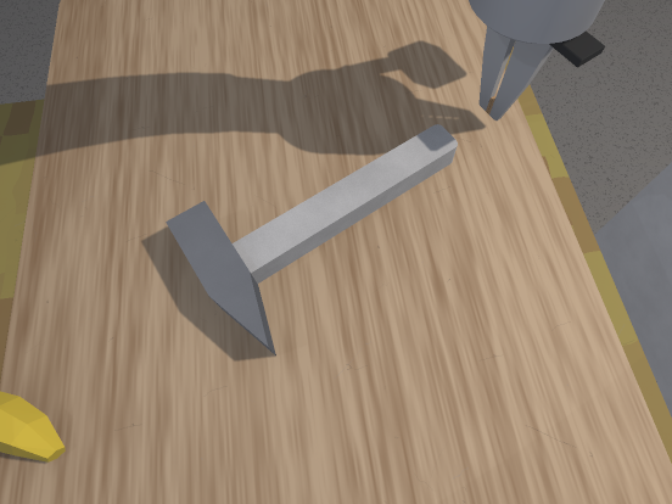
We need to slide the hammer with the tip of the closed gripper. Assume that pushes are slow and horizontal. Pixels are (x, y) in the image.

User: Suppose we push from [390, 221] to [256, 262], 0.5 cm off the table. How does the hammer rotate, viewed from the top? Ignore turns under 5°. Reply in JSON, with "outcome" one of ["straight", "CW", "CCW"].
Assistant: {"outcome": "CCW"}
